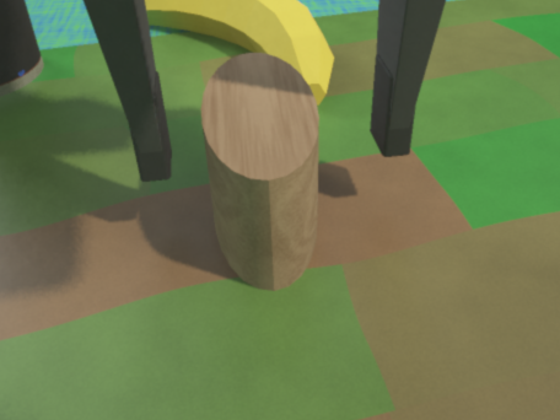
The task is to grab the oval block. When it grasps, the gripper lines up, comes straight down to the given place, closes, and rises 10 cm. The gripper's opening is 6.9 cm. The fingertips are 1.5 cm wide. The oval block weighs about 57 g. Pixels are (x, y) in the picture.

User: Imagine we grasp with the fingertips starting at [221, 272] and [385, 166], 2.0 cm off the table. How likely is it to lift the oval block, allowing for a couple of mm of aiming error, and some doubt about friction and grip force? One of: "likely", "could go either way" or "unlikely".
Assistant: could go either way
